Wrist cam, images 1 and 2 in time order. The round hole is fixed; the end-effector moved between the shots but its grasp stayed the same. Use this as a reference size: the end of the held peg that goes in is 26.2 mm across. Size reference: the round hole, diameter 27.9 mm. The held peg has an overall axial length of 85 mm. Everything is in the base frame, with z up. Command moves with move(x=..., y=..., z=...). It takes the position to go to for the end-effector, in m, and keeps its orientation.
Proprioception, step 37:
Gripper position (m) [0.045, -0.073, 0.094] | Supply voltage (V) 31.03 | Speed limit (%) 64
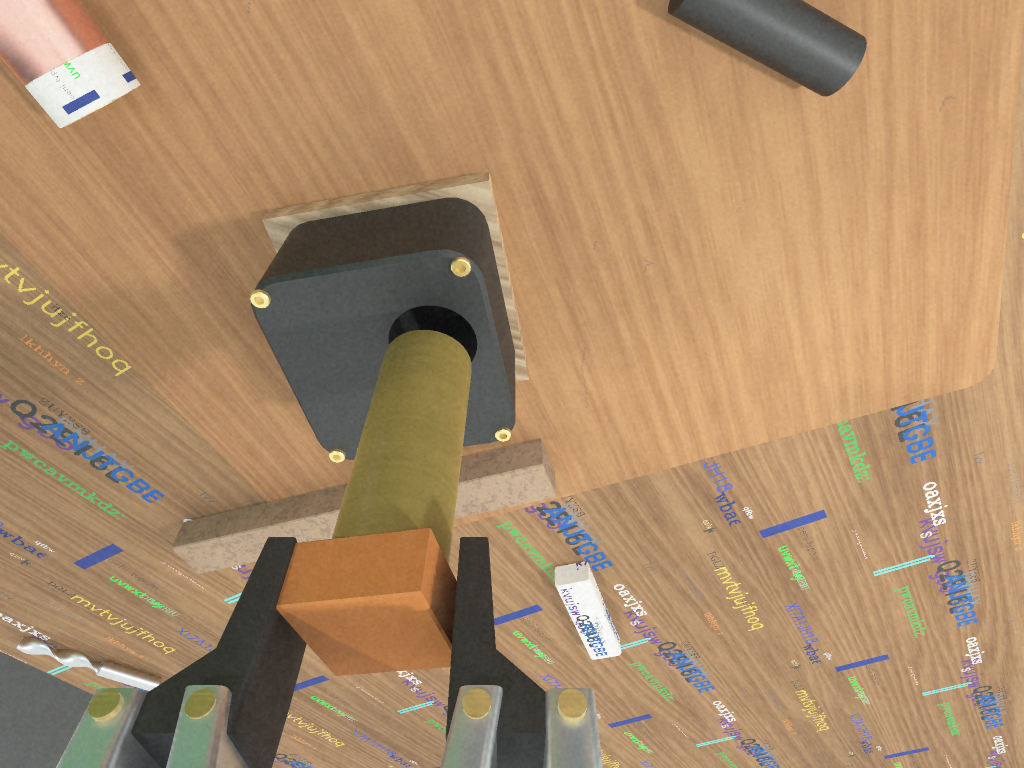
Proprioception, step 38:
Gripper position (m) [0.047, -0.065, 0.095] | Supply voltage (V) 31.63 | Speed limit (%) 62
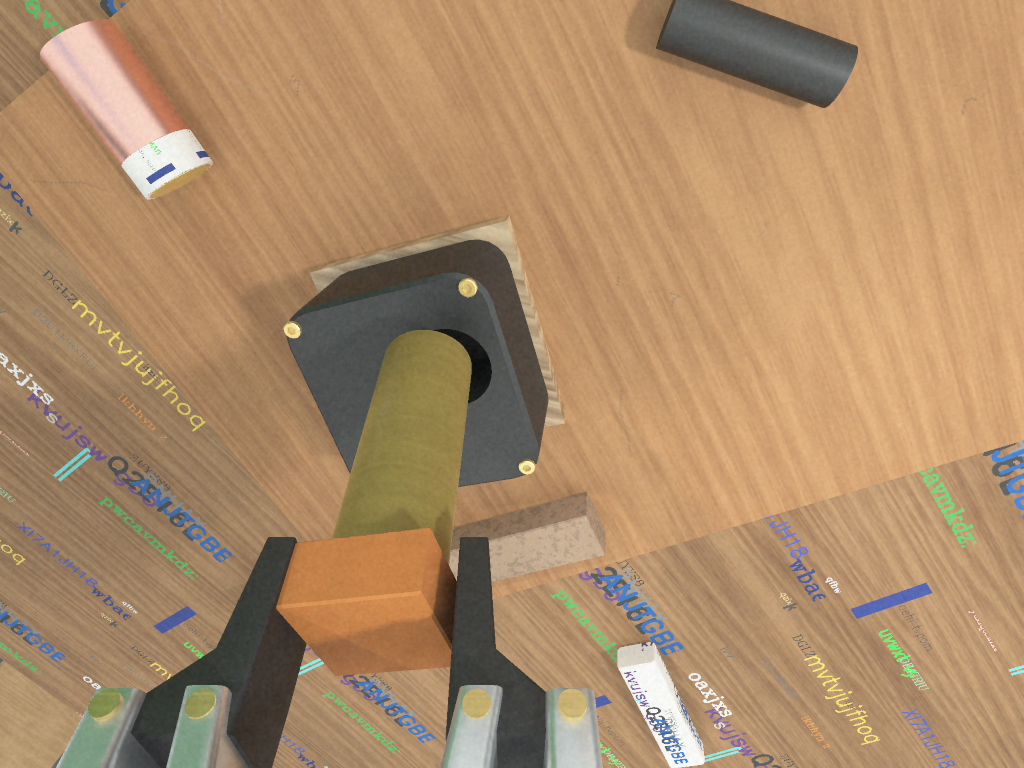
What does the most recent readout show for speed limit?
62%
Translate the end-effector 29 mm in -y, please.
move(x=0.047, y=-0.094, z=0.095)
